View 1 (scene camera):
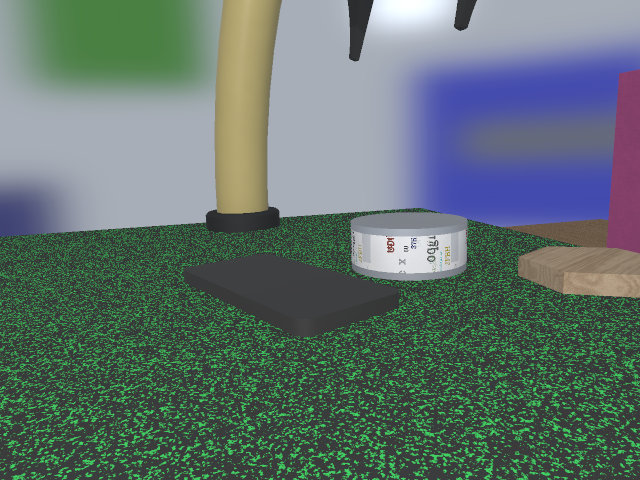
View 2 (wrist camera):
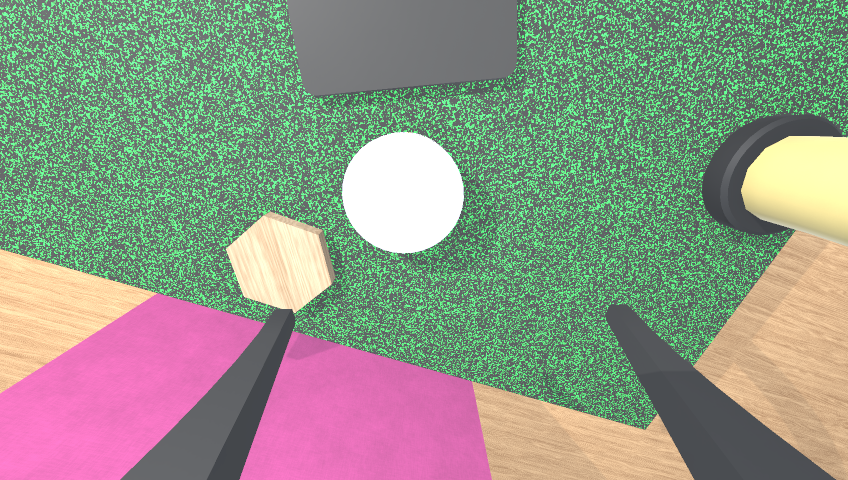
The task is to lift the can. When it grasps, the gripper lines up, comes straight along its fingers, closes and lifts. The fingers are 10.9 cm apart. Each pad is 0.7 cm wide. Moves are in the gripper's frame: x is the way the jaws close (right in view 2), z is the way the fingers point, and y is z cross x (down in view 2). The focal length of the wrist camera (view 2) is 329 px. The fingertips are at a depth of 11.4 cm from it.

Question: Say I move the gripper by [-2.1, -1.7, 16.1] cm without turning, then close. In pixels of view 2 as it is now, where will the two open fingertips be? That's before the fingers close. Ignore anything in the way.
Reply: [329, 132] and [480, 130]

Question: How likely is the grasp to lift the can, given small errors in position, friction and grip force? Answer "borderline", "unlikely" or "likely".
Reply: unlikely
